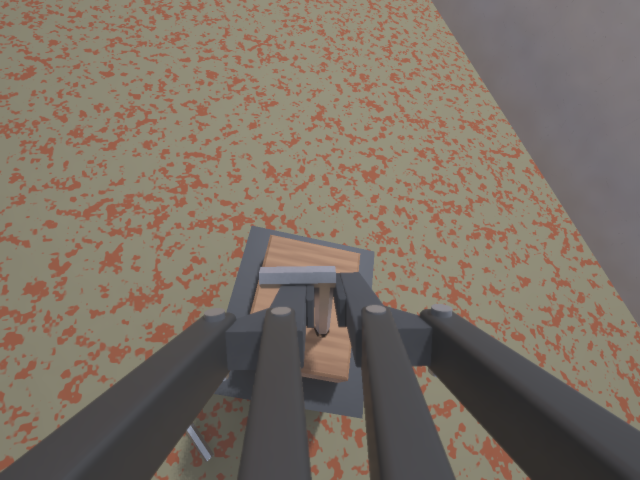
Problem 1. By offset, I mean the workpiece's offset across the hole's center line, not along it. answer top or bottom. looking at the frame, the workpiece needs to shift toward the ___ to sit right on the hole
bottom
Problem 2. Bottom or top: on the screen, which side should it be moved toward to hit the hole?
bottom
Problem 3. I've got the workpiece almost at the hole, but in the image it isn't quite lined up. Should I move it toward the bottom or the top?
bottom
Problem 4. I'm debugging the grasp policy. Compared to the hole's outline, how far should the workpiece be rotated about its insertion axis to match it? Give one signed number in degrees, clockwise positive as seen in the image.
9°
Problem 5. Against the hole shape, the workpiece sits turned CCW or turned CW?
CCW
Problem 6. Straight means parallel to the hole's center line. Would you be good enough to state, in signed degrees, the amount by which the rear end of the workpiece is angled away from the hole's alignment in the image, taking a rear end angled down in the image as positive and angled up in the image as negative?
-5°
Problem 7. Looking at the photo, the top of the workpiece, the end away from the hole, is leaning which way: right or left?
left
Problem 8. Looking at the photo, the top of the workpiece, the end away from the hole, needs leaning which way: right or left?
right
